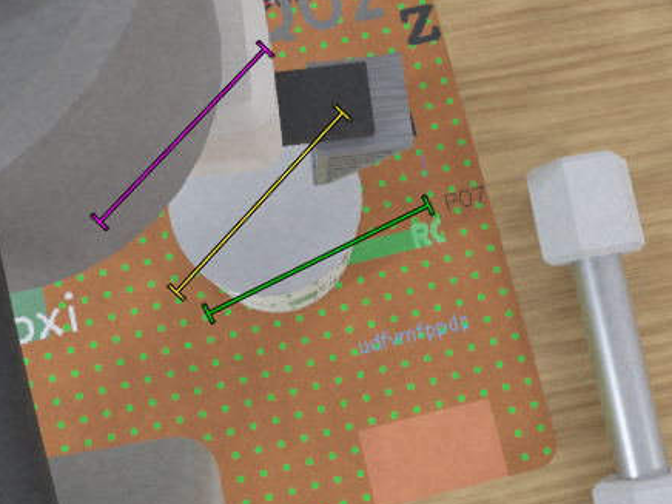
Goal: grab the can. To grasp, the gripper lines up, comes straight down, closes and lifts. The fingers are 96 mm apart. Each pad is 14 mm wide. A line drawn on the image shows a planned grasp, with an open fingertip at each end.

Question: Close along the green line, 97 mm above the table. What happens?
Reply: It slips out as the fingers close.
